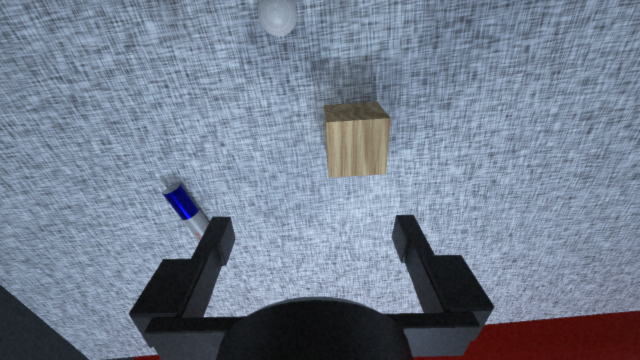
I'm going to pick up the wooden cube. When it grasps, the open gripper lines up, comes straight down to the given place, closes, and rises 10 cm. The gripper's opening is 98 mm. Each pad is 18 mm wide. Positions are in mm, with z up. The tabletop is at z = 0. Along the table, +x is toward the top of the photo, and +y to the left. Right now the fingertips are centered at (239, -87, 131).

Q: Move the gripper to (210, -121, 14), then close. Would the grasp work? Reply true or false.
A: false

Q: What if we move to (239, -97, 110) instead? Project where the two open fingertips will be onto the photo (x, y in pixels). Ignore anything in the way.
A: (256, 206) and (399, 205)

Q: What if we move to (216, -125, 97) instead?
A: (299, 220) and (424, 219)
